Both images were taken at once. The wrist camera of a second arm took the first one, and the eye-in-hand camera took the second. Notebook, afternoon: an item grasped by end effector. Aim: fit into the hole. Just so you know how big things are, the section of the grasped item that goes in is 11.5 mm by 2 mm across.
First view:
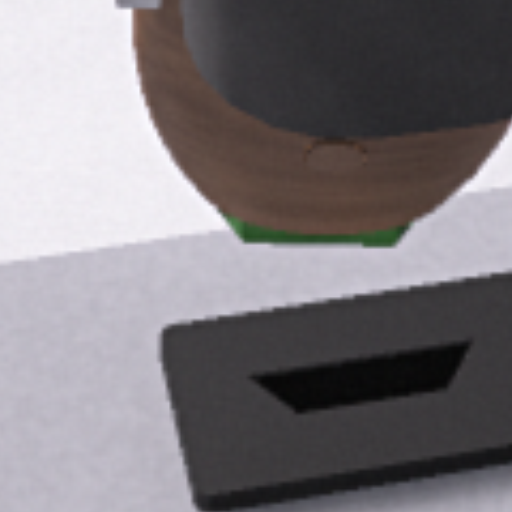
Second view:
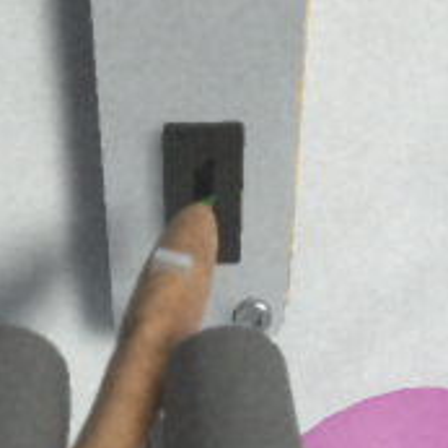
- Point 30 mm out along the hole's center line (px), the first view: (392, 53)

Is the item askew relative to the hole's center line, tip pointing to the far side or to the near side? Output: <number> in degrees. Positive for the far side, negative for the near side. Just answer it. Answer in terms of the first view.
+8

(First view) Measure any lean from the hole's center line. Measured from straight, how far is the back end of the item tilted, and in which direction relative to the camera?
8°, toward the camera
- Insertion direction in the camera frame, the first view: [-0.09, 0.51, 0.85]
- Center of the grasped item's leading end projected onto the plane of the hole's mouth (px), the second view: (205, 179)
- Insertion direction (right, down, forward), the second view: [0.12, -0.65, 0.75]
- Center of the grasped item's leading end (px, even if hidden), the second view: (200, 228)

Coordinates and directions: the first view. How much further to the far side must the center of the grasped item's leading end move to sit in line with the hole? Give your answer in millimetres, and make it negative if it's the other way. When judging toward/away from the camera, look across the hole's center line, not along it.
+0.6

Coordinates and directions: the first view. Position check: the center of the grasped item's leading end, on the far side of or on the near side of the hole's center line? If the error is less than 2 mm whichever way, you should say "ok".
ok
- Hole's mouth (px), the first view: (367, 379)
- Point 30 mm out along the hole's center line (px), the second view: (191, 305)

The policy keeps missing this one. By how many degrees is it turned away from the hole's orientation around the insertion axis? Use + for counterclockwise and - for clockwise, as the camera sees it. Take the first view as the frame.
-12°

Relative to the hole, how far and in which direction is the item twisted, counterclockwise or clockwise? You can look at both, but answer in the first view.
It's twisted 12° clockwise.
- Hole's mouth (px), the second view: (202, 199)
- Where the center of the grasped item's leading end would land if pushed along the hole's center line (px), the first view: (311, 383)
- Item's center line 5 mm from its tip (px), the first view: (323, 185)
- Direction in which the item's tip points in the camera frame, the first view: [-0.11, 0.38, 0.92]
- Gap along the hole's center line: 15.3 mm
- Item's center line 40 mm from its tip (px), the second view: (129, 399)
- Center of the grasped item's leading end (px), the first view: (318, 230)

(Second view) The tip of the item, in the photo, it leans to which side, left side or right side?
right

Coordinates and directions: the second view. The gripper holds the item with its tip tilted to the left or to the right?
The tip is tilted to the right.
